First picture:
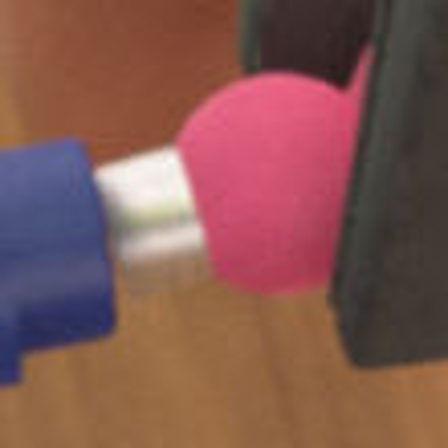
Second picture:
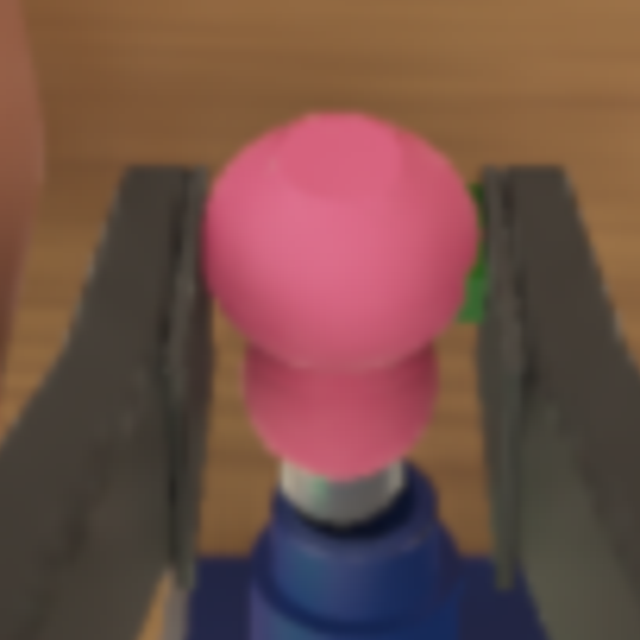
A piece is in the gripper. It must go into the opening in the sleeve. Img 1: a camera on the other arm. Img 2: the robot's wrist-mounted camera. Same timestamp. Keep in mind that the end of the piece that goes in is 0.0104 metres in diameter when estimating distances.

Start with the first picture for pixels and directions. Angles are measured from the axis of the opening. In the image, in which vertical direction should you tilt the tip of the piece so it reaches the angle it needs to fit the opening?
Up

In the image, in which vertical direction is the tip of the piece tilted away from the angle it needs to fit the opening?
Down

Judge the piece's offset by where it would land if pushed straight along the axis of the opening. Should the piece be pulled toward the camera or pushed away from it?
pulled

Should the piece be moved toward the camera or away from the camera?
toward the camera

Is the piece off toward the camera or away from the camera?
away from the camera

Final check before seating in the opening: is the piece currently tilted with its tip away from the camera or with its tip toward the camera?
It is tilted with its tip 6.6° away from the camera.
